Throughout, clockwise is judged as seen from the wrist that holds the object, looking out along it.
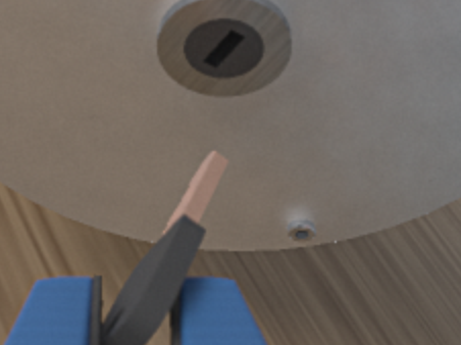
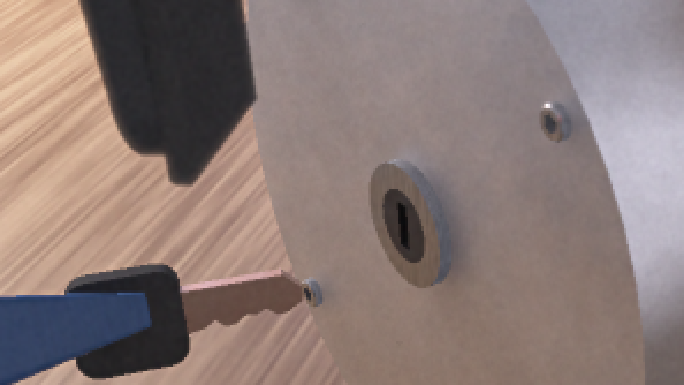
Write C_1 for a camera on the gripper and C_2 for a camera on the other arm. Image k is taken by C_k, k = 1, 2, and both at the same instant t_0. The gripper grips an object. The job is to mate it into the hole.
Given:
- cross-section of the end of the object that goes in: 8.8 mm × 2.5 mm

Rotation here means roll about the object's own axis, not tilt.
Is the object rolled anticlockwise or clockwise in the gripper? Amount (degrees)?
28° clockwise
